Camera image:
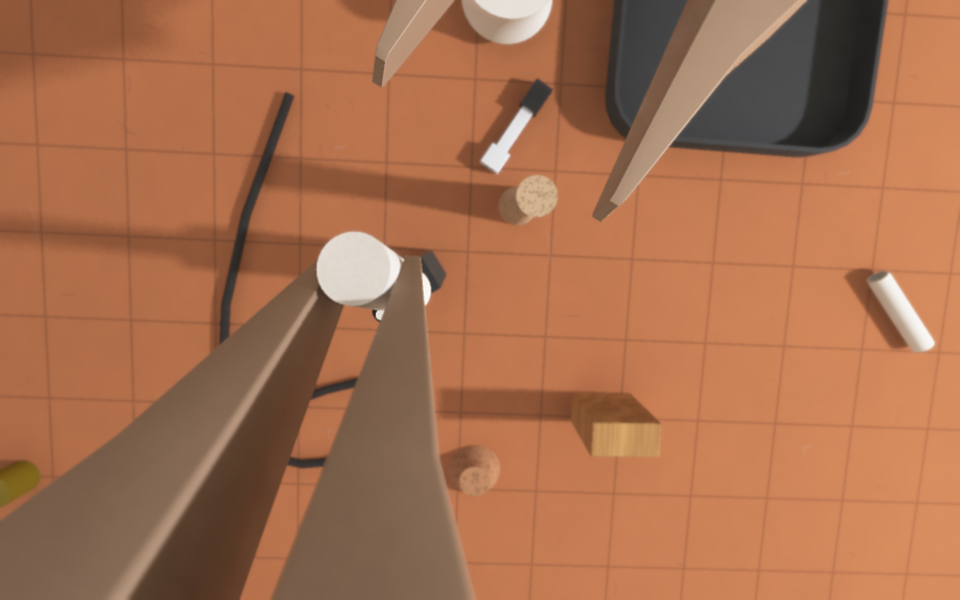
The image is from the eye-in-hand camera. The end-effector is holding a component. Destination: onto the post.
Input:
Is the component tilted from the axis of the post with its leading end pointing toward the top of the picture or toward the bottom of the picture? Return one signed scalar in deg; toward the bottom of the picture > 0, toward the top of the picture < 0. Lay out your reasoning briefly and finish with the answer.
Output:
Leading end at (407, 290)
50 mm back along its center line: (359, 271)
If it were straight, that would be at (377, 320)
The difference has a component of 48.9 px toward the top of the picture
At about 5.67 px/mm, that's 48.9 / 5.67 = 8.6 mm
Its tail end leans asin(8.6 / 50) = 10° that way, so its leading end points toward the bottom of the picture
=> +10
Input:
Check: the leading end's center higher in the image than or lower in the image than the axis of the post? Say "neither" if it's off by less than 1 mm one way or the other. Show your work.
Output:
Leading end at (407, 290), post at (380, 315)
Gap along the axis ≈ 3.0 mm
Pushed straight on, it lands at (408, 289)
Its miss has a component of 25.3 px toward the top of the picture
Scale that way ≈ 3.65 px/mm
Offset = 25.3 / 3.65 = 6.9 mm
=> Higher
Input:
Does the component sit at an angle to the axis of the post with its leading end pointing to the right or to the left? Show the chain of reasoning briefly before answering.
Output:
Leading end at (407, 290)
50 mm back along its center line: (359, 271)
If it were straight, that would be at (377, 320)
The difference has a component of 17.4 px to the left
At about 5.73 px/mm, that's 17.4 / 5.73 = 3.0 mm
Its tail end leans asin(3.0 / 50) = 3° that way, so its leading end points to the right
=> Right
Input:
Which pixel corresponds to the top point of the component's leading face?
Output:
(407, 267)
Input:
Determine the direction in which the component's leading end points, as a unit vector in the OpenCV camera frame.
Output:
[0.03, 0.05, 1.00]
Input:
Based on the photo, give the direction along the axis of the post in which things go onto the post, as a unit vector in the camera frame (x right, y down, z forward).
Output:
[-0.03, -0.12, 0.99]
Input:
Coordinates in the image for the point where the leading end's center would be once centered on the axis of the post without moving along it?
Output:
(378, 316)
